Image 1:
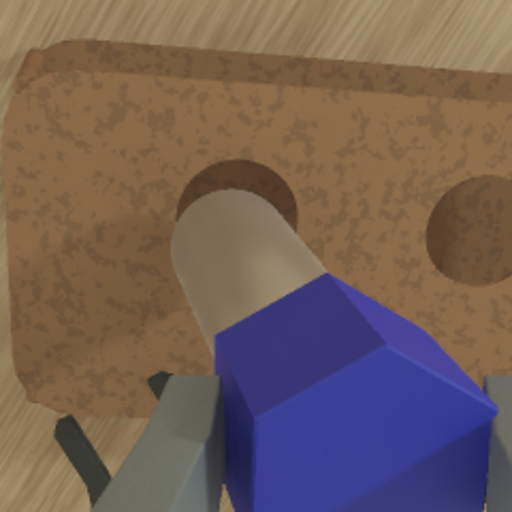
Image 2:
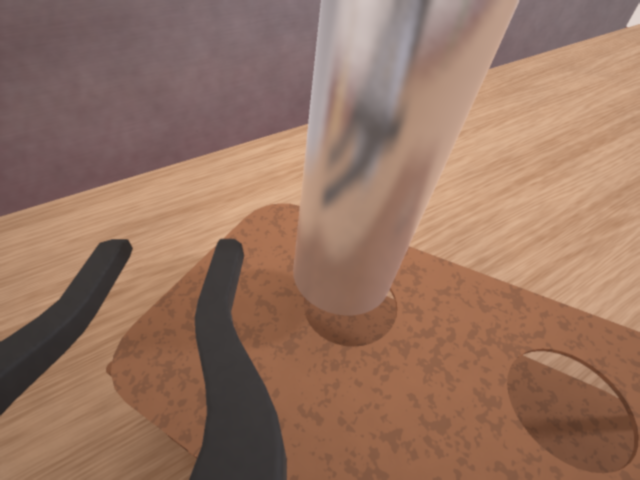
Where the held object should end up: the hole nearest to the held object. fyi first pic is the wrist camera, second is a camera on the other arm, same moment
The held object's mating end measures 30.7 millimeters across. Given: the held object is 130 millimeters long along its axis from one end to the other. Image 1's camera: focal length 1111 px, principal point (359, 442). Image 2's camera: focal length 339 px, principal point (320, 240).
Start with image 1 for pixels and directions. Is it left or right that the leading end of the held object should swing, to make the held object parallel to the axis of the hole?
right
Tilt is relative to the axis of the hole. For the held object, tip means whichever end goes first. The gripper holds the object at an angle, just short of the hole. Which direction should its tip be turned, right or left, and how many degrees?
Right, 6.9 degrees
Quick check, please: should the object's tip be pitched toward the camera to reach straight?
Yes
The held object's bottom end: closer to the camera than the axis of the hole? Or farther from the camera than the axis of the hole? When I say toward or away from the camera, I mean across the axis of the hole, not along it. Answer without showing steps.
farther
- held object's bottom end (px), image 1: (230, 248)
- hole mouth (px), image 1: (237, 219)
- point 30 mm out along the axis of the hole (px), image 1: (246, 259)
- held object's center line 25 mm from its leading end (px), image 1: (248, 278)
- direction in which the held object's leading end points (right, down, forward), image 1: [-0.27, -0.43, 0.86]
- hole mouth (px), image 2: (350, 302)
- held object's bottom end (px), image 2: (341, 273)
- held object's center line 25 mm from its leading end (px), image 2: (357, 213)
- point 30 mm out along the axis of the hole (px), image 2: (355, 245)
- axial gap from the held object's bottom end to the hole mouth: 17.4 mm
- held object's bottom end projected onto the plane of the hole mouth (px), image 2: (340, 303)
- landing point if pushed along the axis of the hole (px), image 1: (226, 226)
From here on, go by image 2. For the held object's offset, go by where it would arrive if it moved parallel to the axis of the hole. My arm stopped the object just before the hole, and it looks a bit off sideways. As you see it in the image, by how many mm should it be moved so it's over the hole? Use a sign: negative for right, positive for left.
-3.5 mm
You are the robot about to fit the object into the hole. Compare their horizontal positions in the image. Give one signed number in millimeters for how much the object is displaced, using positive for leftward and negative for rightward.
+3.5 mm
